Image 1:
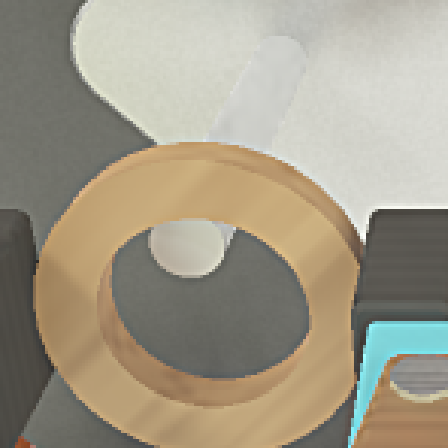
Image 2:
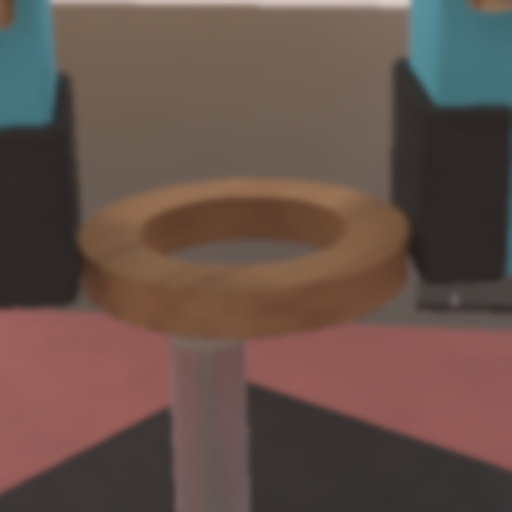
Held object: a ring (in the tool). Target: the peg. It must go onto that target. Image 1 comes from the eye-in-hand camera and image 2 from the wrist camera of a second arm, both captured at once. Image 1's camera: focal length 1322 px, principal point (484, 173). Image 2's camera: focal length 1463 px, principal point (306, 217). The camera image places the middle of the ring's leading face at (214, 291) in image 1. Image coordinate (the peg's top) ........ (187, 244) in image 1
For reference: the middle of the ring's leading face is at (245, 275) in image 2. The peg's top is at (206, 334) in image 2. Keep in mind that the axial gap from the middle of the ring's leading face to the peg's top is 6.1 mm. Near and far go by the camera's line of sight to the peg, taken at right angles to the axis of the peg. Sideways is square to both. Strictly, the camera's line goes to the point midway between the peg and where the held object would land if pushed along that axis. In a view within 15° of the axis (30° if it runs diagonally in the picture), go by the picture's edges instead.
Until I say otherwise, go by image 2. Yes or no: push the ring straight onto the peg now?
Yes. It's lined up and straight, so guide it straight on.
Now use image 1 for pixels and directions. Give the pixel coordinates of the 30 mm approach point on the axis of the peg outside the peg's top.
(91, 433)
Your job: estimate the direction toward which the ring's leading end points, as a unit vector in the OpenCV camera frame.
[0.02, -0.39, 0.92]
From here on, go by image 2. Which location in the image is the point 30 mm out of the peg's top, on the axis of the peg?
(192, 3)
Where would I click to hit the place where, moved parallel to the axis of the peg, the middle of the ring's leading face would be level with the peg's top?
(247, 339)
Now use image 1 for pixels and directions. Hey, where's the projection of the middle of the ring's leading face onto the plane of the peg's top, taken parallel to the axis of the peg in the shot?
(227, 259)
